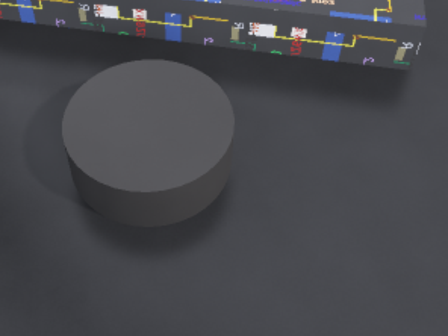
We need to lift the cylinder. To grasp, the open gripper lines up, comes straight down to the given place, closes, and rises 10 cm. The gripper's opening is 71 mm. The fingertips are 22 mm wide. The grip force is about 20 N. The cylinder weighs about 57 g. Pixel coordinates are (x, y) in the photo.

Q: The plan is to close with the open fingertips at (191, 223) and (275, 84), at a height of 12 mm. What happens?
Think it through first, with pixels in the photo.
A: Way in: clear.
The fingers overlap it by 9 mm from their tips.
They only catch its edge, so the first finger pushes it aside.
Answer: A finger catches its edge, and pushes it aside.
